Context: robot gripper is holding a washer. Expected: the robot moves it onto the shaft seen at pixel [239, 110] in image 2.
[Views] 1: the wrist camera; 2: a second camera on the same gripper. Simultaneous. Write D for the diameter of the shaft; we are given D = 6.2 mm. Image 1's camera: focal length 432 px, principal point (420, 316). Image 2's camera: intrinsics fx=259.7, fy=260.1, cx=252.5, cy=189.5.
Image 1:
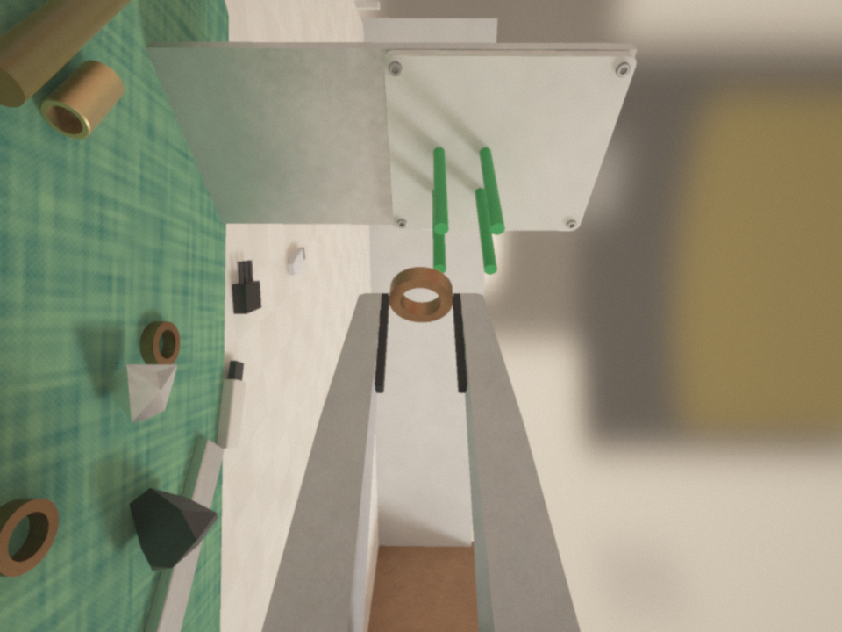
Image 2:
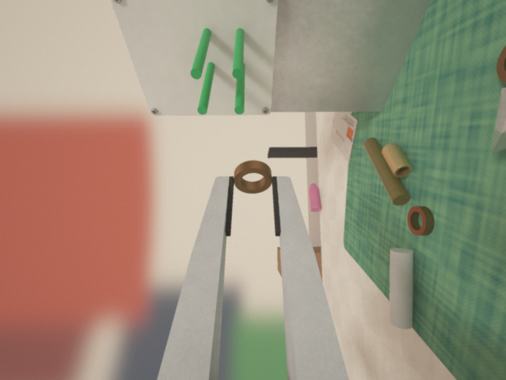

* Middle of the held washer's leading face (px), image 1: (421, 288)
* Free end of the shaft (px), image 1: (441, 228)
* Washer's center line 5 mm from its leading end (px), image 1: (420, 299)
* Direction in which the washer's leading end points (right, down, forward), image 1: [0.04, -0.77, 0.64]
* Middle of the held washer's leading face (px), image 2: (252, 173)
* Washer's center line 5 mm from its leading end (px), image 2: (253, 180)
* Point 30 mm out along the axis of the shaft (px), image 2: (238, 141)
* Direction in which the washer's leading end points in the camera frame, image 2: [-0.04, -0.77, 0.64]
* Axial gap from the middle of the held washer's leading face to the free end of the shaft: 44.7 mm
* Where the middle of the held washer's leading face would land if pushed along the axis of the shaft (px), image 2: (252, 124)
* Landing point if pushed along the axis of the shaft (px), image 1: (422, 207)
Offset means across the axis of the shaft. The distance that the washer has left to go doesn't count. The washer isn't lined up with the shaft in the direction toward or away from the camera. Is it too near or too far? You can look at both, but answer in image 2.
Too far
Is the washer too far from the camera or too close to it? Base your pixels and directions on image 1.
Too close to the camera, by 11.0 mm.
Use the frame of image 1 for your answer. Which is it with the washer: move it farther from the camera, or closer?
Move it farther from the camera, 11.0 mm.
